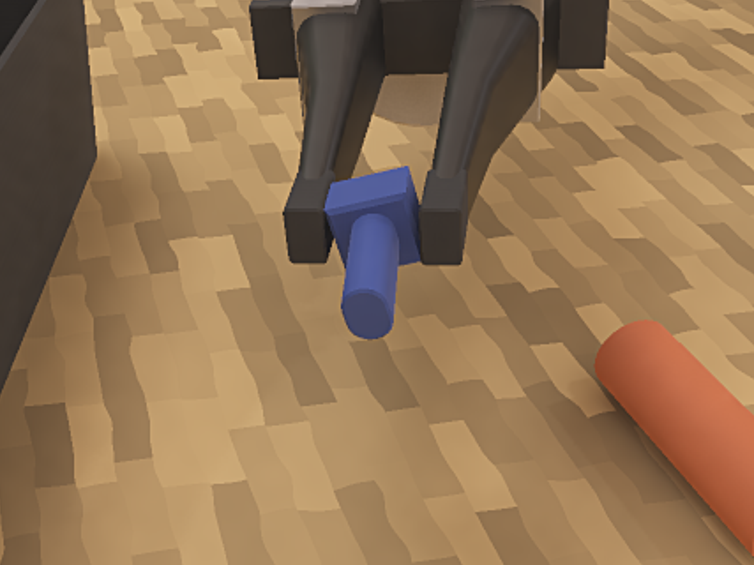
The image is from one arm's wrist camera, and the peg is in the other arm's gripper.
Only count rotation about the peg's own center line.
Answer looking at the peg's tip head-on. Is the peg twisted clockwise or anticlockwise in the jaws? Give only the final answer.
Anticlockwise
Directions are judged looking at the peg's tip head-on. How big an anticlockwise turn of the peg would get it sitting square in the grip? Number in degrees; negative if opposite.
-12
